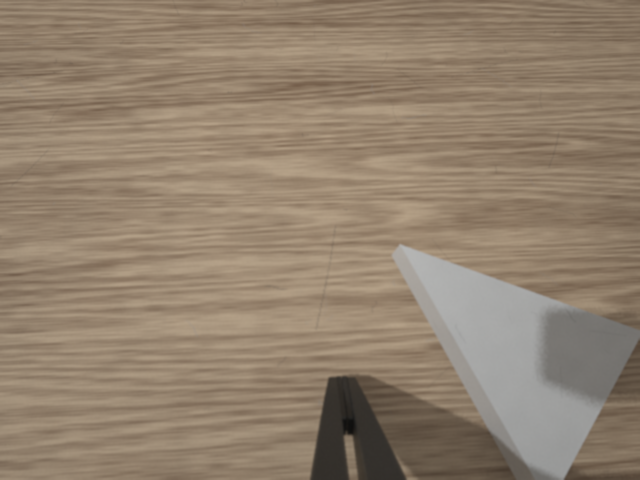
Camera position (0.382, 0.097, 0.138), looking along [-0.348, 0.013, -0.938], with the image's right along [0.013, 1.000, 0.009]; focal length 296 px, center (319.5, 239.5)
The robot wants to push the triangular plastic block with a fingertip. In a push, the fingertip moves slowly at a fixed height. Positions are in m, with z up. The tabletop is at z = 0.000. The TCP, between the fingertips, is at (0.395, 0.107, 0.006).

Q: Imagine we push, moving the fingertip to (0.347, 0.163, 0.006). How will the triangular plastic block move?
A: It slides, and turns clockwise by about 35° (seen from above).

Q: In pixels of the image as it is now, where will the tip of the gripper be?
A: (459, 267)

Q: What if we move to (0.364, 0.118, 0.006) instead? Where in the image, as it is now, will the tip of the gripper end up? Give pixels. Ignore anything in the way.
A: (364, 304)

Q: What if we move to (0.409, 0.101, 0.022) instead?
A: (328, 433)
